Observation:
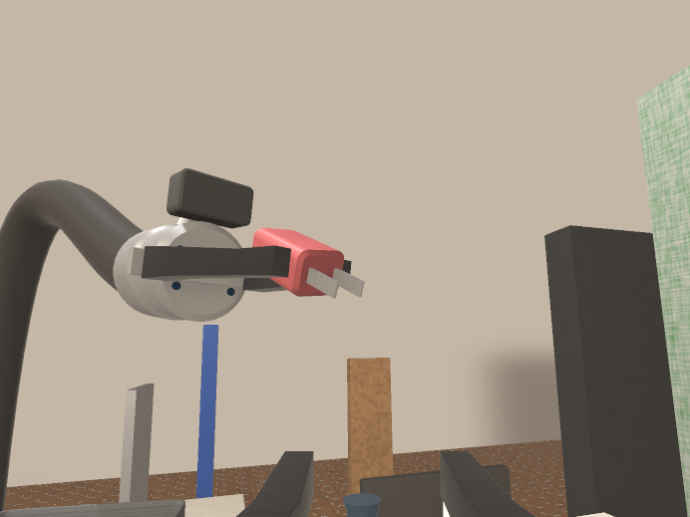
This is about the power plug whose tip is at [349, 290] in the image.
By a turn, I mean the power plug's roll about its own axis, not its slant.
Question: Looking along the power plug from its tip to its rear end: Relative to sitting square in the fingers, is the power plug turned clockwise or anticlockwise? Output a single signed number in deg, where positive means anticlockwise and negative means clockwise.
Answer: 8

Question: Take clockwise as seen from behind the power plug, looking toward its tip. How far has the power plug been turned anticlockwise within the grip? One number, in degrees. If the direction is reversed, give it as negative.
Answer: -8

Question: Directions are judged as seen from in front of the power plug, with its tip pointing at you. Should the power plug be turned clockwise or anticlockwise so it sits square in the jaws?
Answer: Clockwise
